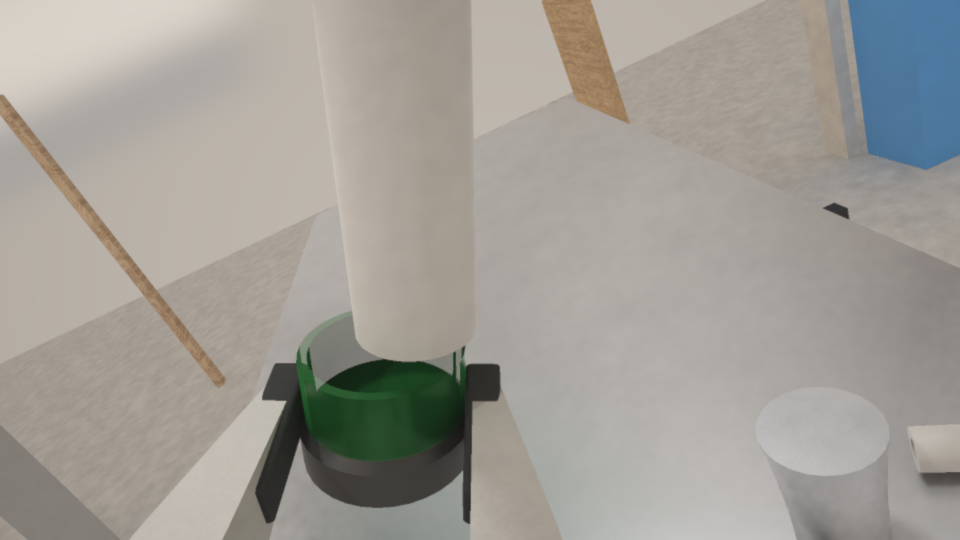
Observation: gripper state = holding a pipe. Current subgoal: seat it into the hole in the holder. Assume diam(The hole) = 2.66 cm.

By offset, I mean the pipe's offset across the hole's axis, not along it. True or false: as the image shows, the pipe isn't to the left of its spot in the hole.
True
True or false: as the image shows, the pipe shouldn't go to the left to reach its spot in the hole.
False
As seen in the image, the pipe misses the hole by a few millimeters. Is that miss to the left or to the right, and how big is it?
To the right, 6.4 mm
